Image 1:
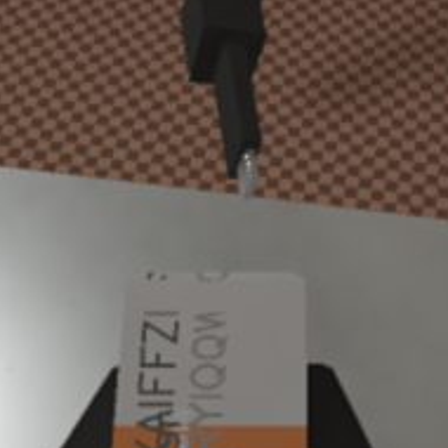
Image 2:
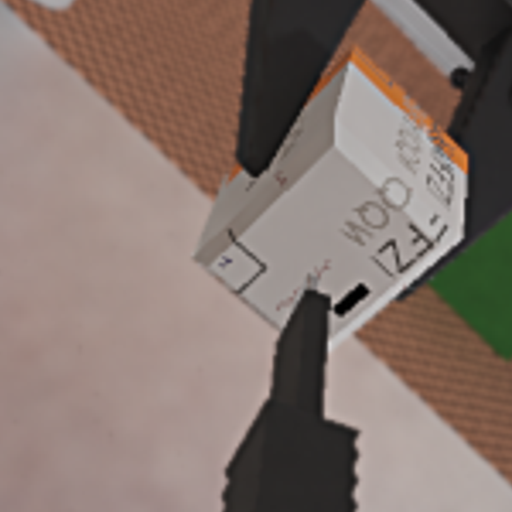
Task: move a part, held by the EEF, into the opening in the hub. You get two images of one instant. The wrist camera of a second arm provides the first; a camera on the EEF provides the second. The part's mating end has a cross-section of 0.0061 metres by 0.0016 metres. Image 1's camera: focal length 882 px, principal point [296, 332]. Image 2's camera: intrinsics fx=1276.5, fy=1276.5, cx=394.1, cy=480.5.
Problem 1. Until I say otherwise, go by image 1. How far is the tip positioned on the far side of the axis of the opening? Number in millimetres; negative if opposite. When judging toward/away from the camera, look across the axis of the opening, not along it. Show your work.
Image 1: tip at [250, 189], opening at [177, 316]
Image 2: tip at [305, 290], opening at [350, 300]
Let g be the gap along the axis, d the offset away from image 1's camera, and s the offset to the right in image 1
s ≈ 11.1 mm
In image 1 it looks 21.8 mm out along the axis: 0.92 g - 0.39 d + 0.02 s = 21.8
In image 2 it looks -0.1 mm out along the axis: 0.51 g + 0.76 d - 0.4 s = -0.1
Solving: g = 20.1 mm, d = -7.8 mm
Answer: -7.8

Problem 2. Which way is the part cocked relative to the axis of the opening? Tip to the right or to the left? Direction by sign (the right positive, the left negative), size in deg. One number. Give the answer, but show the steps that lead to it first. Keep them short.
Tip at [250, 189]
30 mm back along its center line: [226, 55]
If it were straight, that would be at [253, 44]
The difference has a component of 26.0 px to the left
At about 5.58 px/mm, that's 26.0 / 5.58 = 4.7 mm
Its tail end leans asin(4.7 / 30) = 9° that way, so its tip points to the right
Answer: 9

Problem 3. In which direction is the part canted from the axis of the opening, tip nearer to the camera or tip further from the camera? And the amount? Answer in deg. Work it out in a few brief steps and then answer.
Tip at [250, 189]
30 mm back along its center line: [226, 55]
If it were straight, that would be at [253, 44]
The difference has a component of 10.8 px further from the camera
At about 3.75 px/mm, that's 10.8 / 3.75 = 2.9 mm
Its tail end leans asin(2.9 / 30) = 6° that way, so its tip points nearer to the camera
Answer: nearer, 6 degrees

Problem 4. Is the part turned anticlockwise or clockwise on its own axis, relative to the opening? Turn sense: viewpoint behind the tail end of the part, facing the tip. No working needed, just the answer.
anticlockwise

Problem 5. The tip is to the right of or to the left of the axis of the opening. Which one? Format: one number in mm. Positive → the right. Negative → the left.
11.1
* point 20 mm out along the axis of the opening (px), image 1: [183, 210]
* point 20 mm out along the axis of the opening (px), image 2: [336, 373]
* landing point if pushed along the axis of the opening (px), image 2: [322, 220]
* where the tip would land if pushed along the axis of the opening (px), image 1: [247, 299]

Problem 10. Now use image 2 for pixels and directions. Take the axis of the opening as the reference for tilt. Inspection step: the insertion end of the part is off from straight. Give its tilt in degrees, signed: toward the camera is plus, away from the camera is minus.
9°

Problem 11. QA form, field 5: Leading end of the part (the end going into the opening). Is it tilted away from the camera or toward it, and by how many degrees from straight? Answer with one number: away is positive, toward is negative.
-9°
